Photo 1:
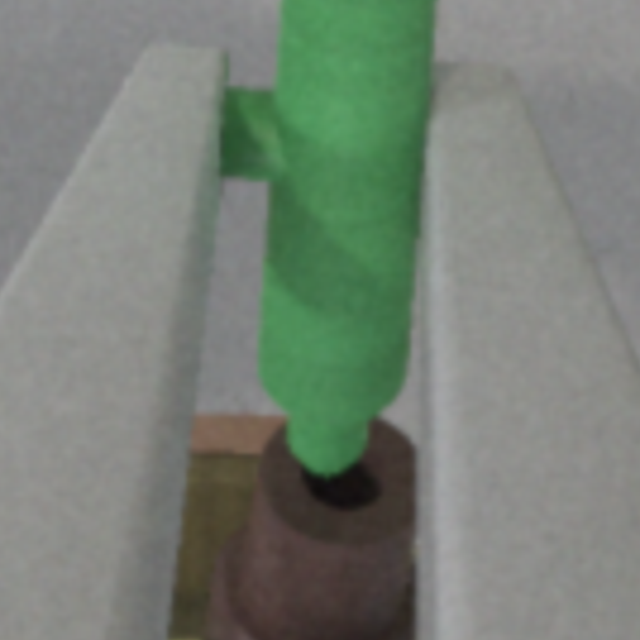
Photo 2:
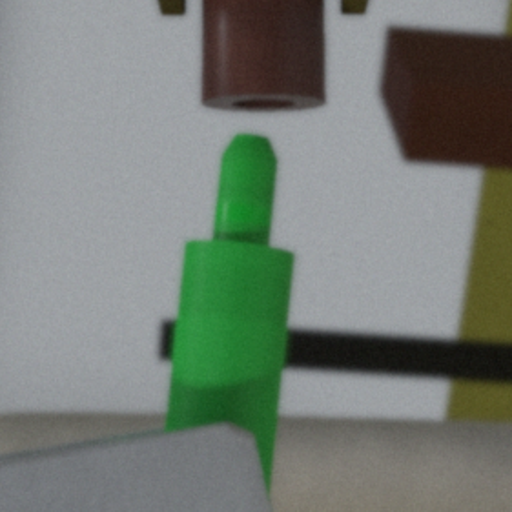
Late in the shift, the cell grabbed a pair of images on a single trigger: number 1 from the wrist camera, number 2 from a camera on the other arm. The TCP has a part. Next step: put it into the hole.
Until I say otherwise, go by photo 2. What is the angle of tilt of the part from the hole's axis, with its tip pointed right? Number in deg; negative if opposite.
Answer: 6

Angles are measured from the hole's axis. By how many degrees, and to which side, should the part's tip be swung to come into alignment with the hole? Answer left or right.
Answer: 6 degrees, left

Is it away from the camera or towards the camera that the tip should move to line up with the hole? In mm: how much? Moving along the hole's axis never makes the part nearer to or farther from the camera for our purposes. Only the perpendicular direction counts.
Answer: 1 mm away

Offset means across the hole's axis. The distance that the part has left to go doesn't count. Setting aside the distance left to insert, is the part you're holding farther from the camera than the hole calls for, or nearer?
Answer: Nearer

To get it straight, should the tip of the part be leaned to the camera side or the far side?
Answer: Lean it 5° to the camera side.

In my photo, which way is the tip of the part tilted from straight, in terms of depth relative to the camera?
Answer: Away from the camera
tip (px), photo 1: (326, 452)
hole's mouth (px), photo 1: (343, 474)
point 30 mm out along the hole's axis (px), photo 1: (423, 91)
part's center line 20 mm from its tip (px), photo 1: (342, 228)
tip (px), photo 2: (252, 137)
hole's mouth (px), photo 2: (263, 104)
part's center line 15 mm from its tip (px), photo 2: (230, 336)
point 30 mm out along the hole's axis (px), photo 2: (265, 506)
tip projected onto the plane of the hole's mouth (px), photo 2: (252, 101)
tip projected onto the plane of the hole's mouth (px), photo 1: (320, 485)

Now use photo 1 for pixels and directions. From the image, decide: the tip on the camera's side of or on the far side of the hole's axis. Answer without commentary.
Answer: camera's side

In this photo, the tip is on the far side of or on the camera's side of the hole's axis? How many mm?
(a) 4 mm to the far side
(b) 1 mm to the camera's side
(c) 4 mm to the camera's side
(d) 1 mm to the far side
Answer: b
